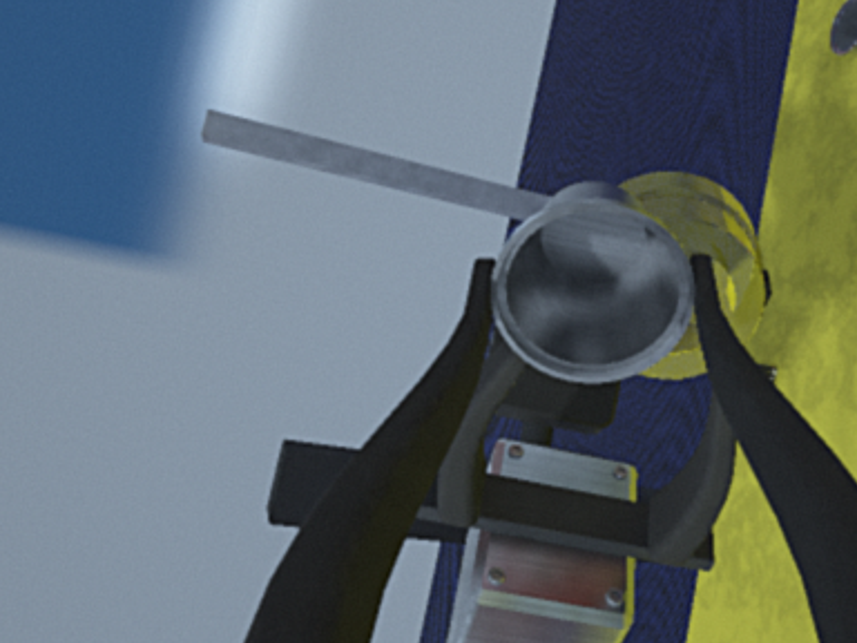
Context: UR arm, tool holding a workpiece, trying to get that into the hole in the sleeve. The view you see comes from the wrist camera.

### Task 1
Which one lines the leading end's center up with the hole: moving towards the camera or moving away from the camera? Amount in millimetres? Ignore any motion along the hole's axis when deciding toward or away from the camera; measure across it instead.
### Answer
Away, 17.4 mm

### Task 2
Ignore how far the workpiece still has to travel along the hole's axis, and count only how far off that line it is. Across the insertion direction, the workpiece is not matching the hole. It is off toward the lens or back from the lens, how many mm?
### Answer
Toward the lens, 17.4 mm.

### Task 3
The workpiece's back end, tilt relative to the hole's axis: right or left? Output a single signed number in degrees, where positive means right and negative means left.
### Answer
0

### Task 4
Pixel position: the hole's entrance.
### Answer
[674, 302]

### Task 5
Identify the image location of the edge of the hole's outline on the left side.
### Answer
[613, 307]

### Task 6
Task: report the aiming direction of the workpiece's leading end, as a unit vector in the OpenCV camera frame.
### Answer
[-0.04, -0.41, 0.91]

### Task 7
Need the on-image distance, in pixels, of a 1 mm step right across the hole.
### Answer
4.7

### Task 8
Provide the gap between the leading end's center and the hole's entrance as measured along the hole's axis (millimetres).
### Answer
0.2 mm

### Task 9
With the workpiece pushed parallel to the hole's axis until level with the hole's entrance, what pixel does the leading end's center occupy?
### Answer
[593, 234]

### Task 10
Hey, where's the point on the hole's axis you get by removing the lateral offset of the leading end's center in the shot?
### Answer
[674, 302]

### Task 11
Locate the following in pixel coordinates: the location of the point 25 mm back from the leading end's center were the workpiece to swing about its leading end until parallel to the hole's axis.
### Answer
[593, 292]
